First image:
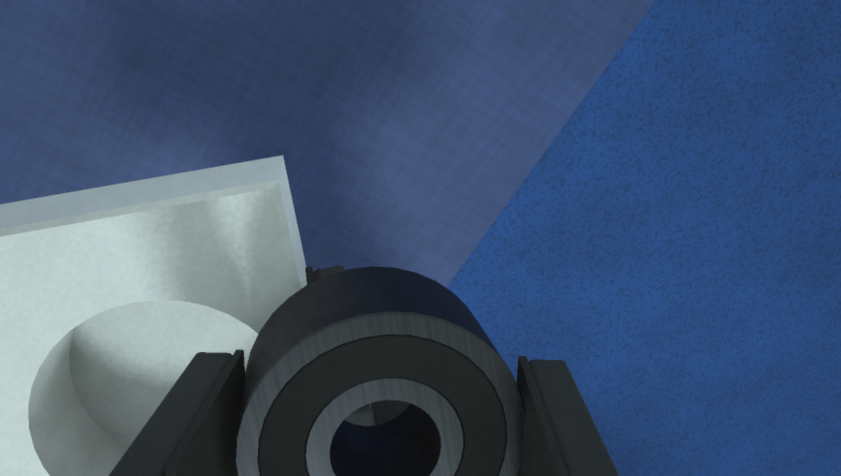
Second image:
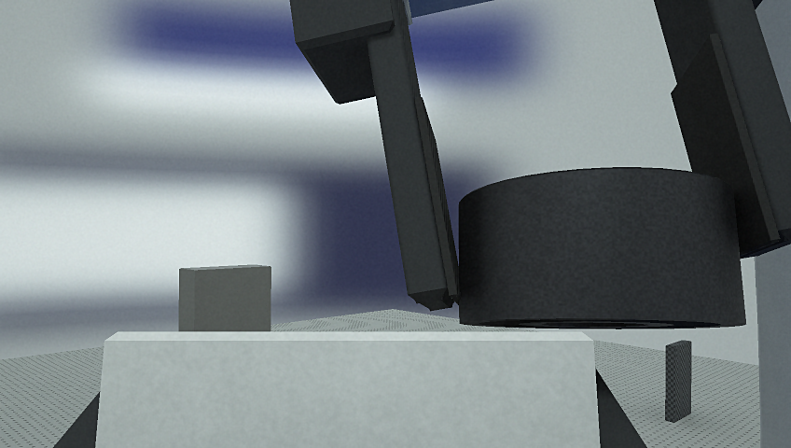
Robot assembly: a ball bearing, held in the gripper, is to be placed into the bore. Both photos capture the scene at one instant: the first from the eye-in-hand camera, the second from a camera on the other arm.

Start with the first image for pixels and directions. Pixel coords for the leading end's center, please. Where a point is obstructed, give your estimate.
[371, 383]
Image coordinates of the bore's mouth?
[167, 420]
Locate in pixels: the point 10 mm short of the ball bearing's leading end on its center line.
[378, 415]
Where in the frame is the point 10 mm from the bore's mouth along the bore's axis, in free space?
[154, 456]
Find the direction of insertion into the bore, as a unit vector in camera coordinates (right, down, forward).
[-0.15, -0.27, 0.95]
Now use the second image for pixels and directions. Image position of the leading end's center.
[593, 324]
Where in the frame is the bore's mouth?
[374, 334]
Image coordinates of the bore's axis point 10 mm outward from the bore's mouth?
[375, 270]
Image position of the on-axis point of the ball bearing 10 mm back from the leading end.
[590, 260]
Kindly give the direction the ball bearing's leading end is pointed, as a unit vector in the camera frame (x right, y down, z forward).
[-0.02, 0.98, -0.20]
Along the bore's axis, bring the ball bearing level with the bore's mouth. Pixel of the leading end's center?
[594, 334]
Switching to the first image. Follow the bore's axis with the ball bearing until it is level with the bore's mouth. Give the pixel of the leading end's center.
[370, 379]
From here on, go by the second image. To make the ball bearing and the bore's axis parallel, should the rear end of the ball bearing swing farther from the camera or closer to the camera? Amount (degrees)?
1° closer
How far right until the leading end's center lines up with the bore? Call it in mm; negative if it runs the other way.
-34
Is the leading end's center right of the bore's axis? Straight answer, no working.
Yes
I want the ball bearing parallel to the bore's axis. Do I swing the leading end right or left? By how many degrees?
1° right
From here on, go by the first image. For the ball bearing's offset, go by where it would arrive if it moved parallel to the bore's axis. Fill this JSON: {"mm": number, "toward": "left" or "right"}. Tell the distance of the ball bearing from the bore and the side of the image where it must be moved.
{"mm": 33, "toward": "left"}
